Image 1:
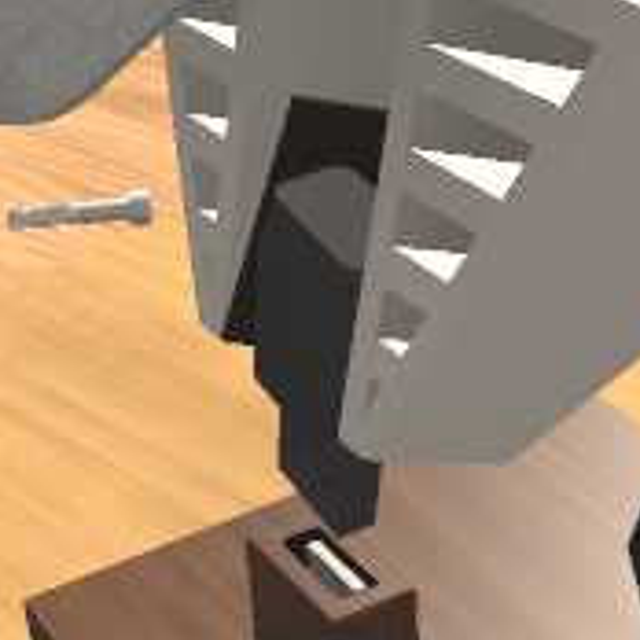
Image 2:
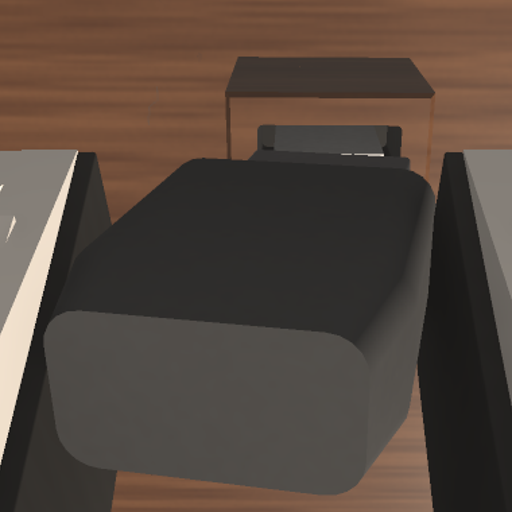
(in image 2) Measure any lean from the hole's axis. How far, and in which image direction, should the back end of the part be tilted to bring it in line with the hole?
11.4° to the right

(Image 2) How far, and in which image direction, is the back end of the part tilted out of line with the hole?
11.4° to the left
